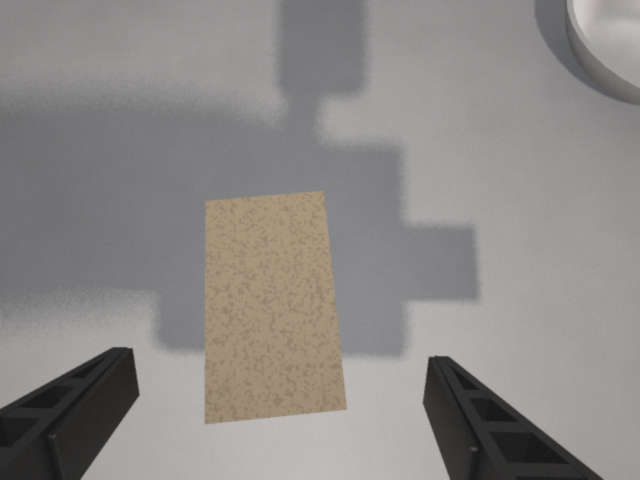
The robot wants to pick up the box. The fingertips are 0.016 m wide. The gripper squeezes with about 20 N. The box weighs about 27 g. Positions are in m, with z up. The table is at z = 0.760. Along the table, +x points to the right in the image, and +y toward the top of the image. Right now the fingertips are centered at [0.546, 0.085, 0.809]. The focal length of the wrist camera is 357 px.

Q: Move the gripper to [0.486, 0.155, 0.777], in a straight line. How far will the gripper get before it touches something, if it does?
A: About 0.039 m

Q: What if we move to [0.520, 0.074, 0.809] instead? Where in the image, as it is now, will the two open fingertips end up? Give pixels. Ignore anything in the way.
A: [33, 413] and [331, 422]

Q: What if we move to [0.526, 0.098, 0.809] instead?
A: [75, 324] and [352, 332]

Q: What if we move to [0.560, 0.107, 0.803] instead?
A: [201, 294] and [458, 301]
